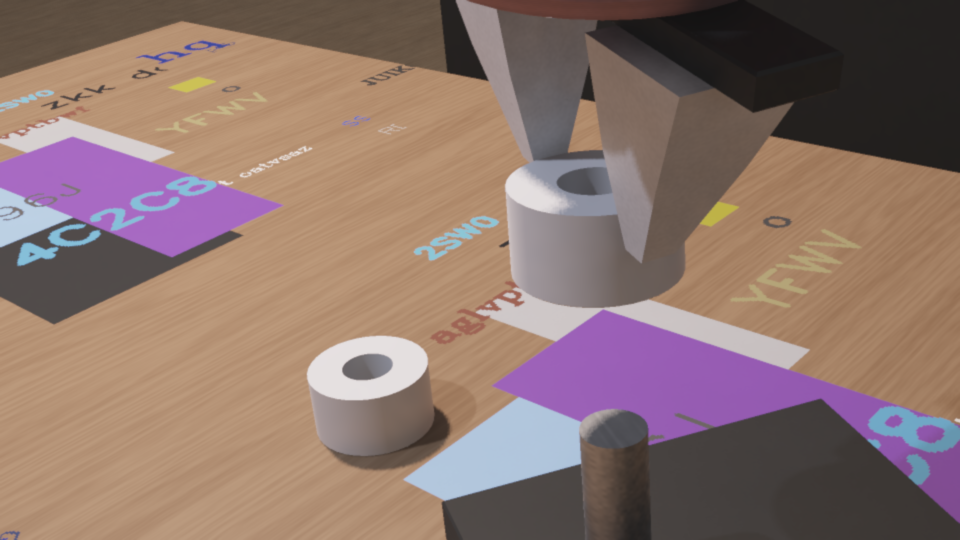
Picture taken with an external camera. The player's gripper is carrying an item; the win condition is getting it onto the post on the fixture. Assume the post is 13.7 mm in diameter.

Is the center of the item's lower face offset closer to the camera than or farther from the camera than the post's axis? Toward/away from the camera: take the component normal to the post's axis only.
farther

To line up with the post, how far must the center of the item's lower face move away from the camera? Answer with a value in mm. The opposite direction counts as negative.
-6.3

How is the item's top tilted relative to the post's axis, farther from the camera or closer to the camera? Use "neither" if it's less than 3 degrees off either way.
neither

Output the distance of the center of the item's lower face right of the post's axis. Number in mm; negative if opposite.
-1.6

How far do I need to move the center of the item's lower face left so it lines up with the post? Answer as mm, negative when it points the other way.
-1.6

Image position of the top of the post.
x=613, y=428

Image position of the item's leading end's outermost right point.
x=684, y=265

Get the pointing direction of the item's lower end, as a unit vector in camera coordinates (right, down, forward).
[0.07, 0.90, 0.42]

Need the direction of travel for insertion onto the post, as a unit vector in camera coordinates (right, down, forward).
[0.08, 0.89, 0.45]

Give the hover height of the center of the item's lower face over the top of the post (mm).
32.5 mm

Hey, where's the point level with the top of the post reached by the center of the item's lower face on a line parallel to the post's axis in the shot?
x=604, y=410

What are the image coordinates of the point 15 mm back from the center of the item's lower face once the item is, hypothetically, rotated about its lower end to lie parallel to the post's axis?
x=594, y=197

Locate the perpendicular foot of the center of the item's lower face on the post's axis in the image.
x=607, y=283

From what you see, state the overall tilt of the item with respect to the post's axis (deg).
1.6 degrees
